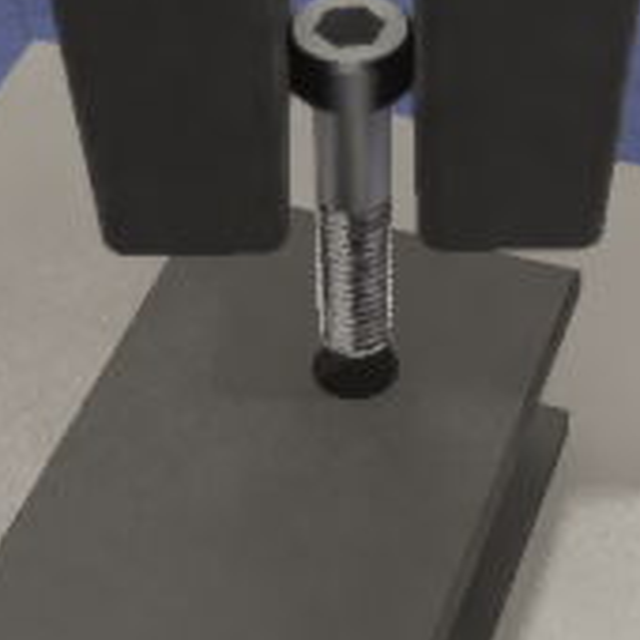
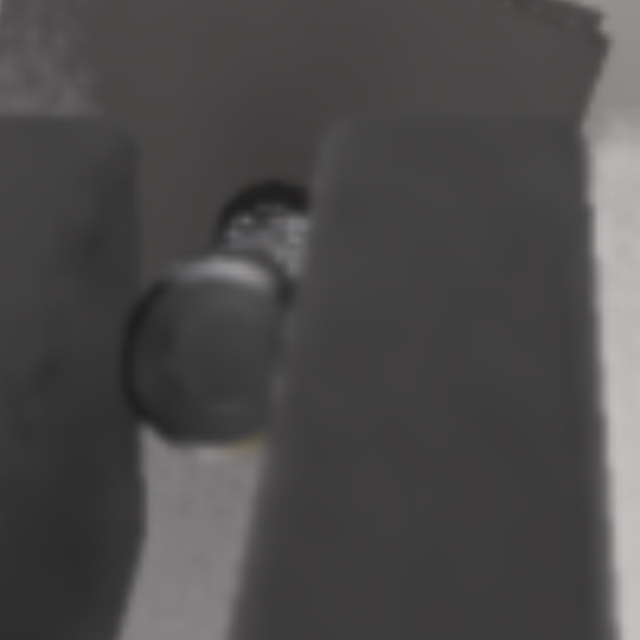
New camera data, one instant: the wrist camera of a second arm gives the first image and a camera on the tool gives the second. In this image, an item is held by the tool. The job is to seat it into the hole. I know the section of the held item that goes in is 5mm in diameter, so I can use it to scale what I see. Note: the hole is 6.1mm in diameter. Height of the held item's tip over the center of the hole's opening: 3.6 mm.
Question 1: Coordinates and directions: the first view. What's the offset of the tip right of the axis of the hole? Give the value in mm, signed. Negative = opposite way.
0.1

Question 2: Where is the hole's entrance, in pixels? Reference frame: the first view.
(355, 367)

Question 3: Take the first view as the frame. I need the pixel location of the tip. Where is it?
(356, 333)

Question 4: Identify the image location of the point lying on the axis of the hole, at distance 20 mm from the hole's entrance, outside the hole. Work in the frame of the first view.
(349, 146)

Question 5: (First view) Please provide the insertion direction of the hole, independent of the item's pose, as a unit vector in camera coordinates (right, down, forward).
[0.02, 0.69, 0.73]

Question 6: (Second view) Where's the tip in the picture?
(270, 257)

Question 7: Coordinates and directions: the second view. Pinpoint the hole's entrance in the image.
(274, 242)

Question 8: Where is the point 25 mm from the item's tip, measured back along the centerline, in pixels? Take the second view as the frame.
(218, 358)

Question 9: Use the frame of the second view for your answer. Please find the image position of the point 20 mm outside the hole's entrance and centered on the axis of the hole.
(234, 315)

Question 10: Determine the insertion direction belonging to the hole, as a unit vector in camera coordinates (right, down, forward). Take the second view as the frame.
[0.00, 0.05, 1.00]

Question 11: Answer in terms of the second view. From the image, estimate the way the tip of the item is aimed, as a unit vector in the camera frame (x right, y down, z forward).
[0.00, 0.05, 1.00]

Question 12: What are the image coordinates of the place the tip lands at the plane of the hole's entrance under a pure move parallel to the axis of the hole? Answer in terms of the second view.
(276, 245)

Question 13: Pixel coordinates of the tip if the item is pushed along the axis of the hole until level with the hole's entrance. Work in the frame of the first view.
(357, 369)
